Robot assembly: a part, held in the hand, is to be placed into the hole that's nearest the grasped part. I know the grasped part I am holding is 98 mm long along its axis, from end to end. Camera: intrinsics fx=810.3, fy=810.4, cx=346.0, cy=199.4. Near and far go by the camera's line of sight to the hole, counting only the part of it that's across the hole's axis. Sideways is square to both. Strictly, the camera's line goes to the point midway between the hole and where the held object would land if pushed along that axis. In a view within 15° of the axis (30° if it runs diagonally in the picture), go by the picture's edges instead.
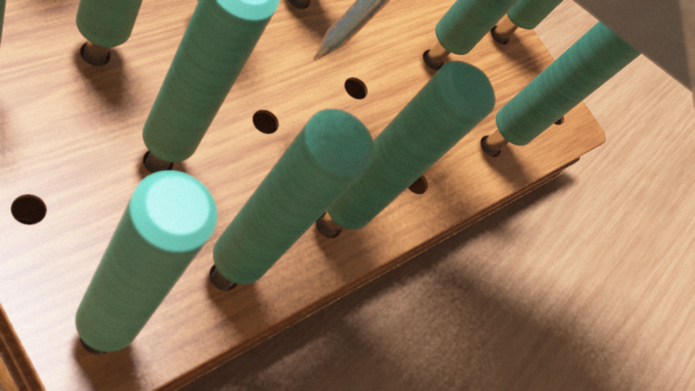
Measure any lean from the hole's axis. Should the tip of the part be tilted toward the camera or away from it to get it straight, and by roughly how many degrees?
Away from the camera, 20°
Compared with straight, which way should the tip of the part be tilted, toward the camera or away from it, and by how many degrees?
Away from the camera, 20°
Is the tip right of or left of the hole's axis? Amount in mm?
1.3 mm right
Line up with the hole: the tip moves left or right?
left
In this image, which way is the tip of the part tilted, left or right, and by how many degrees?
Left, 9 degrees
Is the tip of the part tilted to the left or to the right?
The tip is tilted to the left.
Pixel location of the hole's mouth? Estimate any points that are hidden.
[265, 121]
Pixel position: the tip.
[314, 59]
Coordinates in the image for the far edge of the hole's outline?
[272, 112]
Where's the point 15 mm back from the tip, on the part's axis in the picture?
[354, 19]
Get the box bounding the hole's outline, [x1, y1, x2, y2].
[252, 109, 278, 134]
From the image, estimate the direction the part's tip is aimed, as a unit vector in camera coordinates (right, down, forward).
[-0.65, 0.54, 0.54]
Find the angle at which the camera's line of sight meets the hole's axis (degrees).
37
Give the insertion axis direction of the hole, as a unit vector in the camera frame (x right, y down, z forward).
[-0.42, 0.42, 0.81]
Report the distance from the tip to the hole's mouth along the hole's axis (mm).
33.2
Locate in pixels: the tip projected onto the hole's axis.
[310, 55]
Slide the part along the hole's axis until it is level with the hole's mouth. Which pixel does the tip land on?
[269, 125]
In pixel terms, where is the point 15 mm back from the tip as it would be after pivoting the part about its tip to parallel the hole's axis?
[339, 23]
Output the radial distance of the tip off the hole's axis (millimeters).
1.4
